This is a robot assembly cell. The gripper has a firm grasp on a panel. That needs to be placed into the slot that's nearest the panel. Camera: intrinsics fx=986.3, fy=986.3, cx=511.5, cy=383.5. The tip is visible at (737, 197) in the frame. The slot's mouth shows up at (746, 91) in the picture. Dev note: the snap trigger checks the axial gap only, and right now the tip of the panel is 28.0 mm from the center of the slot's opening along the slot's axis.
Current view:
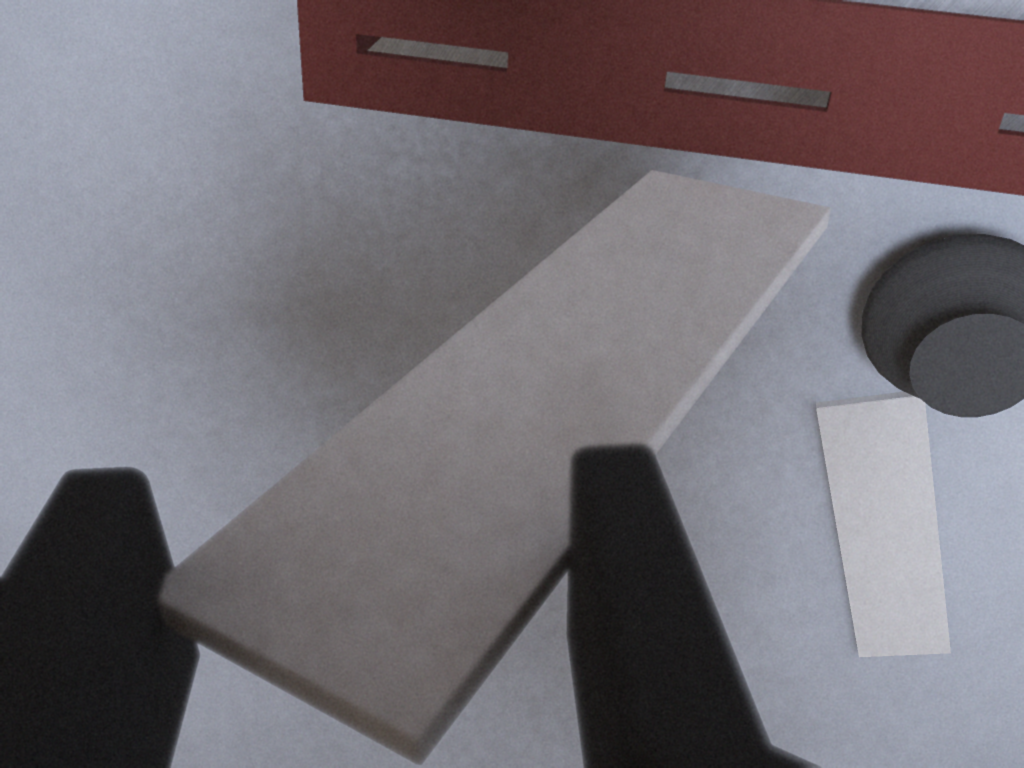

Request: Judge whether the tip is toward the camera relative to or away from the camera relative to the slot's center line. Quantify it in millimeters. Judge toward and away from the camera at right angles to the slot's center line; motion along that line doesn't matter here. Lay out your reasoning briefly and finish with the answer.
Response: Tip at (737, 197), slot at (746, 91)
Gap along the axis ≈ 28.0 mm
Pushed straight in, it lands at (739, 119)
Its miss has a component of 27.8 px away from the camera
Scale that way ≈ 6.62 px/mm
Offset = 27.8 / 6.62 = 4.2 mm
Answer: Away, 4.2 mm
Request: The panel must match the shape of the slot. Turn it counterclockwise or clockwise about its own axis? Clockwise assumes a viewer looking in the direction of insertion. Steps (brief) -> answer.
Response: Across its tip, its midline runs from (651, 178) to (829, 216)
Matched to the slot, that would run from (652, 172) to (827, 223)
So it's rolled about 4° counterclockwise
Answer: Clockwise
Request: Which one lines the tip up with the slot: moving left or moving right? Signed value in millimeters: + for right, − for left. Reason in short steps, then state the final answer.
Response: Tip at (737, 197), slot at (746, 91)
Gap along the axis ≈ 28.0 mm
Pushed straight in, it lands at (739, 119)
Its miss has a component of 6.1 px left
Scale that way ≈ 6.92 px/mm
Offset = 6.1 / 6.92 = 0.9 mm
Answer: +0.9
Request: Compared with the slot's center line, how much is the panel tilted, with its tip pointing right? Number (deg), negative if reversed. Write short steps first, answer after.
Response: Tip at (737, 197)
50 mm back along its center line: (542, 397)
If it were straight, that would be at (729, 435)
The difference has a component of 189.2 px left
At about 11.27 px/mm, that's 189.2 / 11.27 = 16.8 mm
Its tail end leans asin(16.8 / 50) = 20° that way, so its tip points right
Answer: +20
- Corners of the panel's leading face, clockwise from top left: (652, 169), (831, 206), (827, 226), (651, 188)
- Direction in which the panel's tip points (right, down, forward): [0.52, -0.50, 0.70]
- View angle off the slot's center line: 18°
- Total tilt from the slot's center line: 20°
